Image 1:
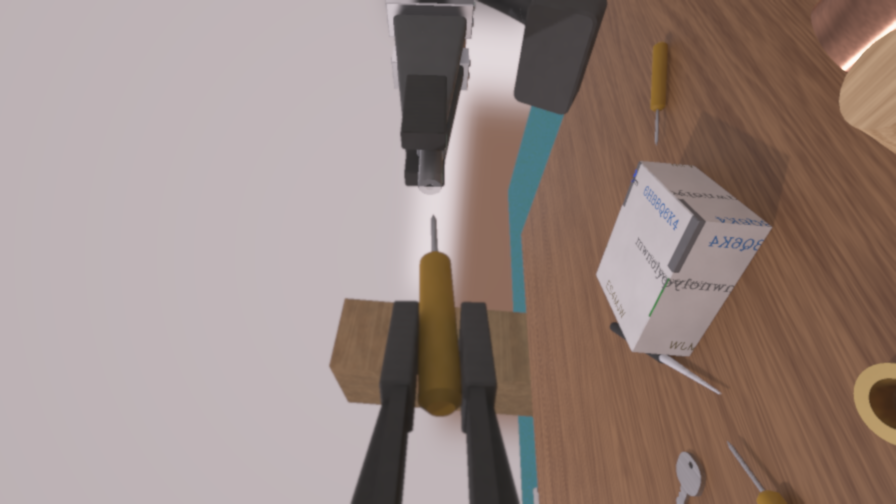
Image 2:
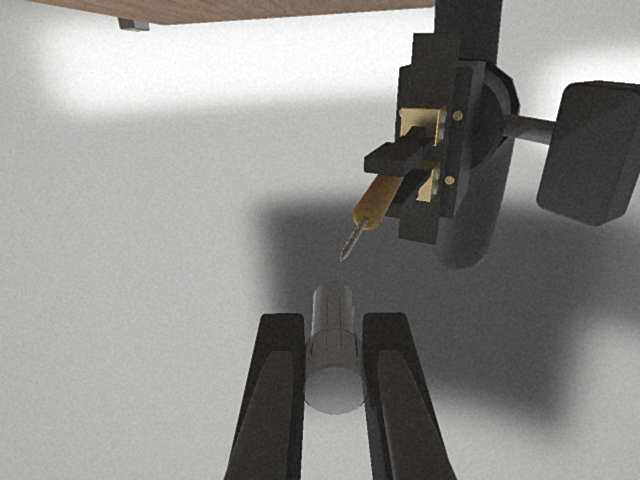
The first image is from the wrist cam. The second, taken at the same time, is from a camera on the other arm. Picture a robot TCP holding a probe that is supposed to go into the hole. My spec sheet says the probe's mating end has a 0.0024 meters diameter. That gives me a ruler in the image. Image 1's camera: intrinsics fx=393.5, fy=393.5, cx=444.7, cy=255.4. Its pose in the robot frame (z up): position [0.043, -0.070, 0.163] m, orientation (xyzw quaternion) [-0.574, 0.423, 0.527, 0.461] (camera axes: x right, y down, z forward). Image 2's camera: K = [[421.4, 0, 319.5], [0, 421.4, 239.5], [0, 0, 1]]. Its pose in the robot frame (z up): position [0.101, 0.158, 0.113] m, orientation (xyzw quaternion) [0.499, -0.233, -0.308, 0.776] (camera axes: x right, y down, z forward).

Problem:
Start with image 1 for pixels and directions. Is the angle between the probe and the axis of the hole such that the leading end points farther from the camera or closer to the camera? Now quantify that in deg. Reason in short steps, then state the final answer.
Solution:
If it were straight, the probe would be seen about 51° from end-on
It's seen about 32° from end-on
Its rear end leans 51 - 32 = 19° closer to the camera, so its leading end points farther from the camera
So: 19° farther
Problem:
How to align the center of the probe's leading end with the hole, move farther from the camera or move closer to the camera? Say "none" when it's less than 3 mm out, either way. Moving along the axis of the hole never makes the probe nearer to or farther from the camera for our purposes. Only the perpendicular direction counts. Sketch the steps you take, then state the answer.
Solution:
Image 1: leading end at [433, 214], hole at [429, 187]
Image 2: leading end at [340, 260], hole at [333, 297]
Let g be the gap along the axis, d the offset away from image 1's camera, and s the offset to the right in image 1
s ≈ 1.8 mm
In image 1 it looks 10.1 mm out along the axis: 0.73 g + 0.68 d - 0.01 s = 10.1
In image 2 it looks 2.3 mm across the axis (right is positive): -1.0 d - 0.02 s = 2.3
Solving: g = 16.0 mm, d = -2.3 mm
So: none
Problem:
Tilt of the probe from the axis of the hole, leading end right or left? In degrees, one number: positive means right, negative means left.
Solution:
-2
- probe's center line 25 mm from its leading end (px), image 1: [434, 254]
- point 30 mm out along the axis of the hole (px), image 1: [427, 247]
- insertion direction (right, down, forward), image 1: [0.01, -0.84, 0.55]
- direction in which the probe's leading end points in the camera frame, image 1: [-0.04, -0.61, 0.79]
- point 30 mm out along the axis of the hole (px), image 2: [332, 244]
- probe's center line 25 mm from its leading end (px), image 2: [363, 223]
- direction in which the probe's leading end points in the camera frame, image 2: [-0.34, 0.46, -0.82]
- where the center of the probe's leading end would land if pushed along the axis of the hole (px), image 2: [342, 291]
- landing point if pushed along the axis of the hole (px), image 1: [434, 183]
